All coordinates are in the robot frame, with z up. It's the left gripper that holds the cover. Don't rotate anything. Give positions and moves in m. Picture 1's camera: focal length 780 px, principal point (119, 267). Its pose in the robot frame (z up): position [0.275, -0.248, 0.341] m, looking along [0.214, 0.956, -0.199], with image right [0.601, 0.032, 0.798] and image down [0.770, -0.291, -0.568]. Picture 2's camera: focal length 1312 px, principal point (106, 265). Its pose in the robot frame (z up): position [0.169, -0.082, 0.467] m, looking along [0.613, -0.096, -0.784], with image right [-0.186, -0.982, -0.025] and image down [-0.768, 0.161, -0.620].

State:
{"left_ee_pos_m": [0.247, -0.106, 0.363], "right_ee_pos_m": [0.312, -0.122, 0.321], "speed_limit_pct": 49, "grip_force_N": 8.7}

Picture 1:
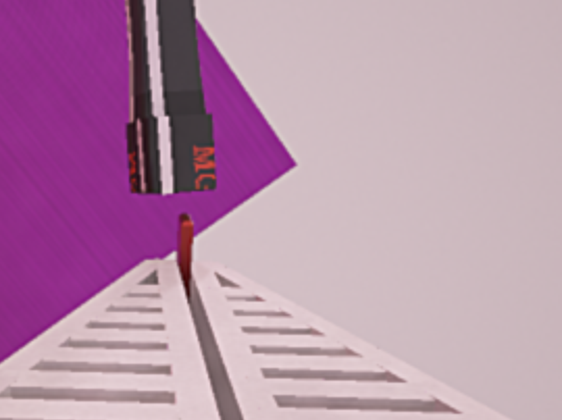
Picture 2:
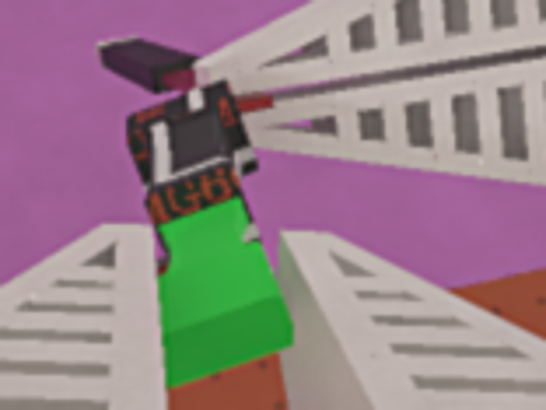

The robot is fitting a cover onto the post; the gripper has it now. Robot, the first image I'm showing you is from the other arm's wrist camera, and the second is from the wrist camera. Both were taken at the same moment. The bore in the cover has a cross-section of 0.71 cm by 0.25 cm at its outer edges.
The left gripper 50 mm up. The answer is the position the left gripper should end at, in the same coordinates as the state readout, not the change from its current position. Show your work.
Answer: Now at [0.247, -0.106, 0.363]
Move by [0.000, 0.000, 0.050]
x: 0.247 + 0.000 = 0.247
y: -0.106 + 0.000 = -0.106
z: 0.363 + 0.050 = 0.413
Answer: [0.247, -0.106, 0.413]
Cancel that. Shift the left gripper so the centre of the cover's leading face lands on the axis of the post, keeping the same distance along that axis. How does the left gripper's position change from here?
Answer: [0.001, -0.010, 0.002]
